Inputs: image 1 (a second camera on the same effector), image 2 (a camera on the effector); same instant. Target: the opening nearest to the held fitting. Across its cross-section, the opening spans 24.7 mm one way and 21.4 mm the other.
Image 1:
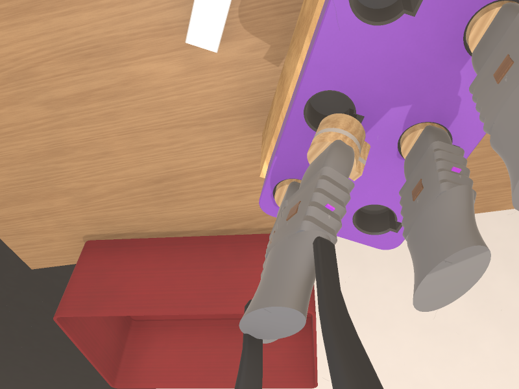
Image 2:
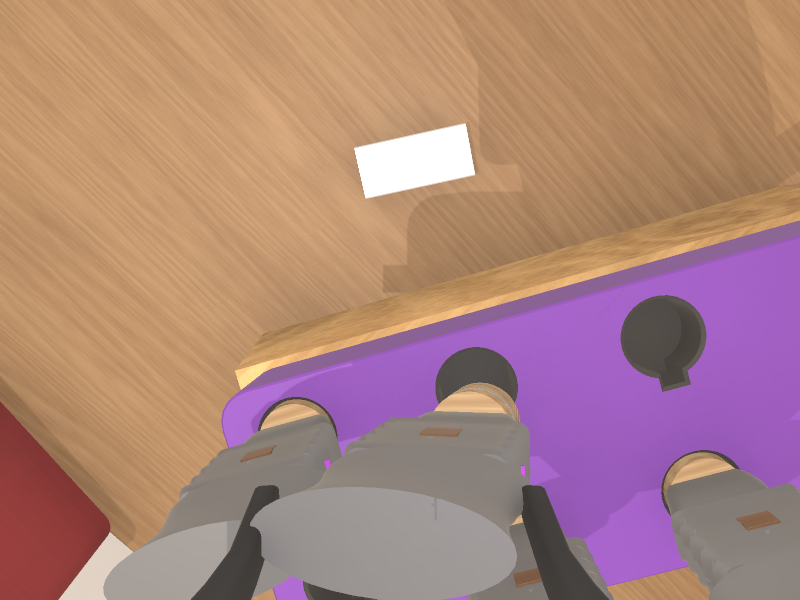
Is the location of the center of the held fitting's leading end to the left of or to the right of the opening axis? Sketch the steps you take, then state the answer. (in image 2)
Tip at (481, 420), opening at (476, 387)
Gap along the axis ≈ 9.3 mm
Pushed straight in, it lands at (479, 411)
Its miss has a component of 3.3 px right
Scale that way ≈ 3.54 px/mm
Offset = 3.3 / 3.54 = 0.9 mm
So: Right

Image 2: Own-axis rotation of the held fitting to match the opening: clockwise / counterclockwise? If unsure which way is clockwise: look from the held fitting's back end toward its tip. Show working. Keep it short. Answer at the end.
Across its tip, its midline runs from (446, 418) to (518, 421)
Matched to the opening, that would run from (447, 427) to (516, 412)
So it's rolled about 14° clockwise
So: Counterclockwise

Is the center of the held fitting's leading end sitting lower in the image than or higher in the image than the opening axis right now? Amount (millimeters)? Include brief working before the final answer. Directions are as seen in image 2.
Tip at (481, 420), opening at (476, 387)
Gap along the axis ≈ 9.3 mm
Pushed straight in, it lands at (479, 411)
Its miss has a component of 23.5 px toward the bottom of the picture
Scale that way ≈ 3.46 px/mm
Offset = 23.5 / 3.46 = 6.8 mm
So: 6.8 mm lower

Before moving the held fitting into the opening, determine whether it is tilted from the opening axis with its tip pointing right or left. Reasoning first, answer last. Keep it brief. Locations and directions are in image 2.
Tip at (481, 420)
50 mm back along its center line: (442, 465)
If it were straight, that would be at (500, 490)
The difference has a component of 57.8 px left
At about 5.11 px/mm, that's 57.8 / 5.11 = 11.3 mm
Its back end leans asin(11.3 / 50) = 13° that way, so its tip points right
So: Right

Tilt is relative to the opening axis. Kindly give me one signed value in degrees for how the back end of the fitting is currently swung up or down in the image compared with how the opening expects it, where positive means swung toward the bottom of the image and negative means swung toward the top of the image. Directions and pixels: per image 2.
-5°

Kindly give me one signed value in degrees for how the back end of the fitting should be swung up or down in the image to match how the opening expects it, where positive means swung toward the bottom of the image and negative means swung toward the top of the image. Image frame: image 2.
+5°
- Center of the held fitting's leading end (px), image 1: (342, 131)
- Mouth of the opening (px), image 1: (329, 113)
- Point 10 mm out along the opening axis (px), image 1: (328, 125)
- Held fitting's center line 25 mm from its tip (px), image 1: (327, 171)
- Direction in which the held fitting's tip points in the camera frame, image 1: [0.36, -0.74, 0.58]
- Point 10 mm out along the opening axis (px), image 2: (478, 396)
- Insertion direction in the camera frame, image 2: [0.05, -0.09, 0.99]
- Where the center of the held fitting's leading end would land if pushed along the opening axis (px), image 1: (343, 120)

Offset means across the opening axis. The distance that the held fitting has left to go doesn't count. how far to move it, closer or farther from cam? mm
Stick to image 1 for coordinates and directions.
closer, 2.9 mm

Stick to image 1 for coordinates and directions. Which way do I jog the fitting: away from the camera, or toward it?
toward
